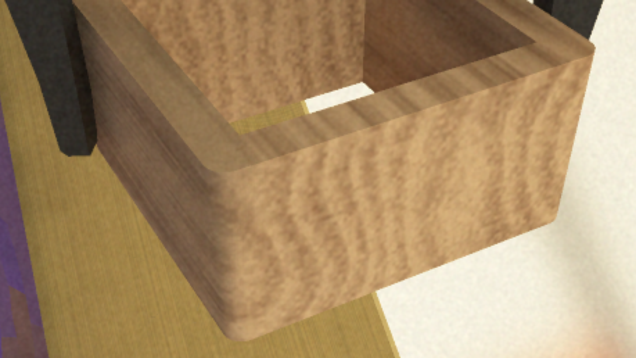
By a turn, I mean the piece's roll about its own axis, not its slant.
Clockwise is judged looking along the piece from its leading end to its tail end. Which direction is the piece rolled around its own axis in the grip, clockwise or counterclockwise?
Clockwise
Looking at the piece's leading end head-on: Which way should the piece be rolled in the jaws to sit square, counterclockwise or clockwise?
Counterclockwise
